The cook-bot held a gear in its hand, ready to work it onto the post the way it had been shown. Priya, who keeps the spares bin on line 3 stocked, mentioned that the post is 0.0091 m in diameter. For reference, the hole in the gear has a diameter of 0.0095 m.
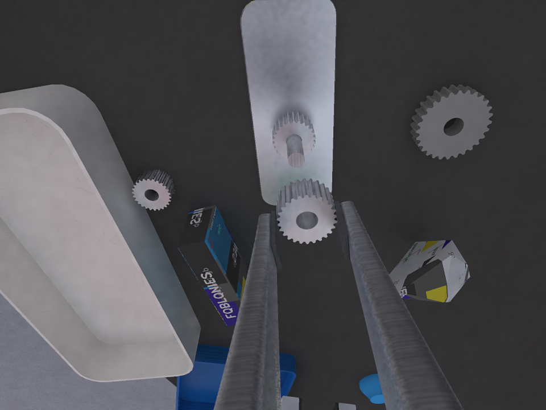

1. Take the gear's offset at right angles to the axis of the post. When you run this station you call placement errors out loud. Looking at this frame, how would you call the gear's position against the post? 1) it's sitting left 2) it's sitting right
2
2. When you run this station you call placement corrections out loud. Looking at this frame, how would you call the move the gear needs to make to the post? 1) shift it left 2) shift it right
1
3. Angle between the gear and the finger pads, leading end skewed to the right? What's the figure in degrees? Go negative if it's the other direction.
0
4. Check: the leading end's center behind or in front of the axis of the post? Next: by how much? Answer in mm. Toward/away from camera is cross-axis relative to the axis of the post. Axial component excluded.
behind, 4 mm
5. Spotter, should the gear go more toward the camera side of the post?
Yes
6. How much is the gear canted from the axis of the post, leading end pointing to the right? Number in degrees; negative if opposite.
0
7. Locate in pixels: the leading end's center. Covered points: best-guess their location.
(304, 202)
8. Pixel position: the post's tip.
(296, 160)
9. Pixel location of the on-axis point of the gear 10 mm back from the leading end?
(306, 215)
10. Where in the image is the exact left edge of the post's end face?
(287, 161)
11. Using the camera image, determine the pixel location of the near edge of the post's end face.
(295, 152)
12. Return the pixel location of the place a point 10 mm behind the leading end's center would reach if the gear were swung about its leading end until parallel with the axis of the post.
(306, 216)
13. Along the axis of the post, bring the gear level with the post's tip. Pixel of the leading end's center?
(299, 165)
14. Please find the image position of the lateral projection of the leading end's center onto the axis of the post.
(300, 196)
